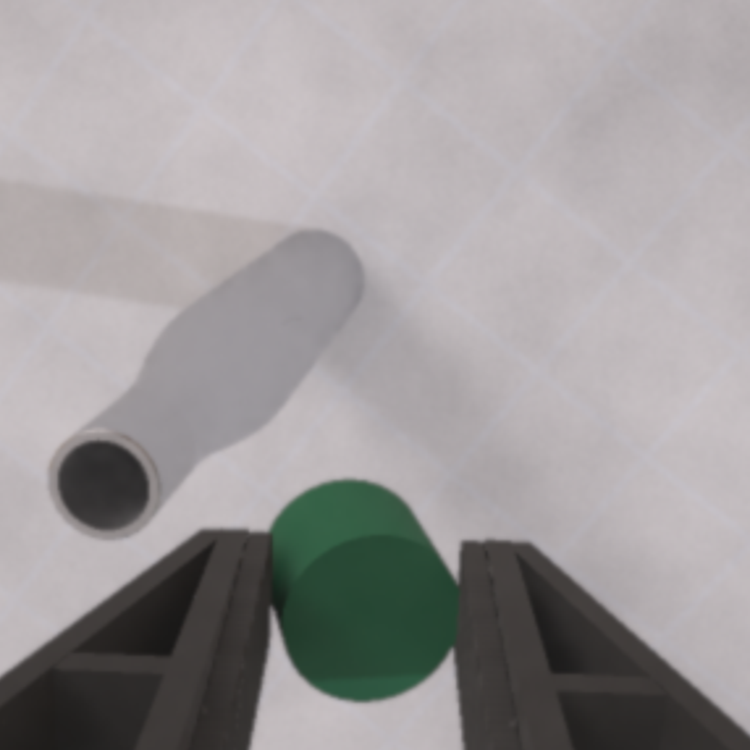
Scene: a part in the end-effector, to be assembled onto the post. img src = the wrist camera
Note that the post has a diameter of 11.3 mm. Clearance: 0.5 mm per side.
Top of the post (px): [103, 485]
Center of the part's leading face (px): [343, 555]
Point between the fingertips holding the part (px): [364, 591]
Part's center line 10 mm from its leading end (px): [365, 603]
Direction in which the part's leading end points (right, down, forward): [-0.21, -0.29, 0.93]

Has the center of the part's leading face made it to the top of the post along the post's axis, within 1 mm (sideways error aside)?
No
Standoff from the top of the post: 7.4 mm
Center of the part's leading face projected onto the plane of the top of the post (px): [354, 526]

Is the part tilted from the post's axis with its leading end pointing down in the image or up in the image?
Up

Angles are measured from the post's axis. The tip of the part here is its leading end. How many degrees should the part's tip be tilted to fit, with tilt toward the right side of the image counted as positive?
19°

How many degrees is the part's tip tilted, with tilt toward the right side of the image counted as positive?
-19°

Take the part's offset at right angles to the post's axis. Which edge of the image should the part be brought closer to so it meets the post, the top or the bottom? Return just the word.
top
